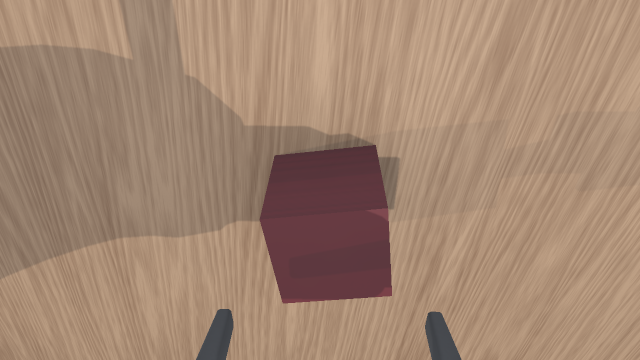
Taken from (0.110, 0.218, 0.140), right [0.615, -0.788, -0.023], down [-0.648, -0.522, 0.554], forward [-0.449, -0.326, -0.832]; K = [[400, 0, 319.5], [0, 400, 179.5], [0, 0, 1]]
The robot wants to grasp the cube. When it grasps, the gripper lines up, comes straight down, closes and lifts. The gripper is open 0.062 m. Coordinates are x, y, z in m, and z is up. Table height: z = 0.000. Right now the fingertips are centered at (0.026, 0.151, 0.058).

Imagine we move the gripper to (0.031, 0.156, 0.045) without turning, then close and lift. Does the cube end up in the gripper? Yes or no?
No

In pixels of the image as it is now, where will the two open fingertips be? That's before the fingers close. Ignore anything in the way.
(238, 269) and (421, 271)

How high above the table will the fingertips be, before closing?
0.045 m

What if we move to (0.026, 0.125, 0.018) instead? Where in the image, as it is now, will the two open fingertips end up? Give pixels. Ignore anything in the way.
(305, 264) and (451, 265)
